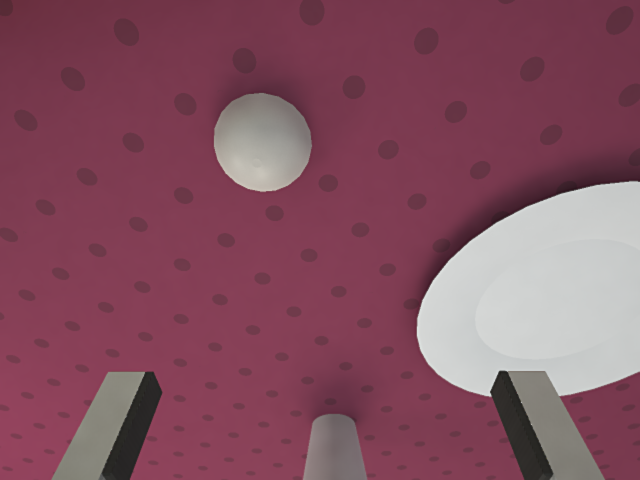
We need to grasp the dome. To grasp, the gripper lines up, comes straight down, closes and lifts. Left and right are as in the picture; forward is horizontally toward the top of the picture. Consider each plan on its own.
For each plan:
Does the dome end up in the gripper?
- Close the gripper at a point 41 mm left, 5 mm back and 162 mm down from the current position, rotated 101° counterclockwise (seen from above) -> No.
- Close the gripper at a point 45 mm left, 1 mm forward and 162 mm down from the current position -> No.
